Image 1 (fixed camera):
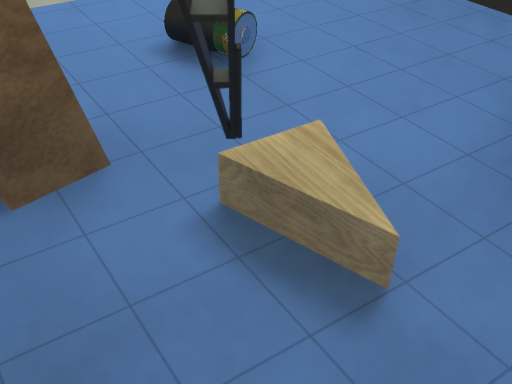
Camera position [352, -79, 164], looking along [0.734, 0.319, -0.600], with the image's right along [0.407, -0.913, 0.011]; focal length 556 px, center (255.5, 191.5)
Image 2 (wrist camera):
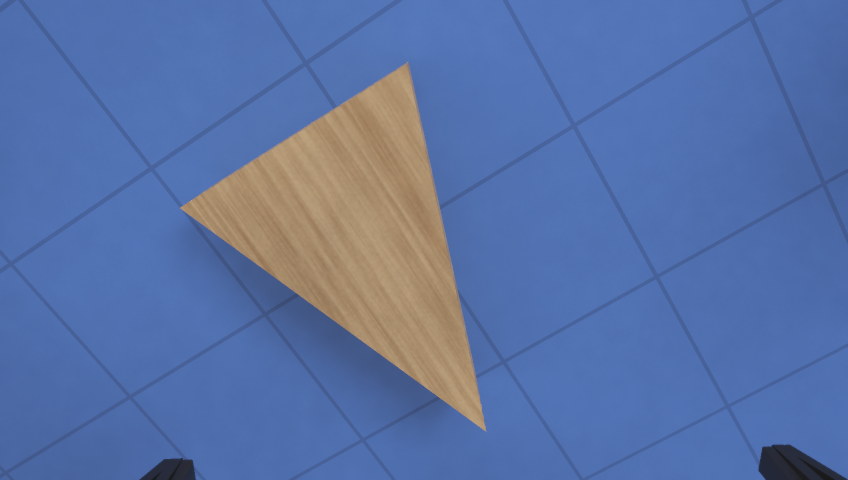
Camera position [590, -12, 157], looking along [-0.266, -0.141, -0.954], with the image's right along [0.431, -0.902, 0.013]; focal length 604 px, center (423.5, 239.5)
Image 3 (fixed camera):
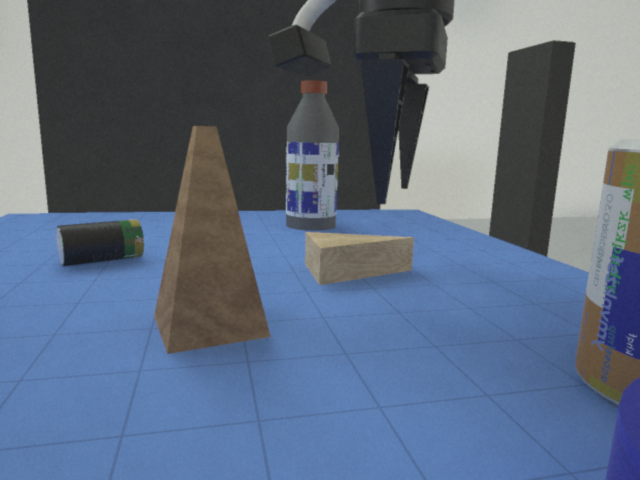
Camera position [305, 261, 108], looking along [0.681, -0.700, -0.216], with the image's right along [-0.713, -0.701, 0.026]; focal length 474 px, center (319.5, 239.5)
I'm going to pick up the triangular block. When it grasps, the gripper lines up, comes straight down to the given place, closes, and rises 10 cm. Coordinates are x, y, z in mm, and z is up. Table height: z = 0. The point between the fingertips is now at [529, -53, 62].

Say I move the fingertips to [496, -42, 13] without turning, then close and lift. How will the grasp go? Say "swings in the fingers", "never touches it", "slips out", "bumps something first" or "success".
never touches it
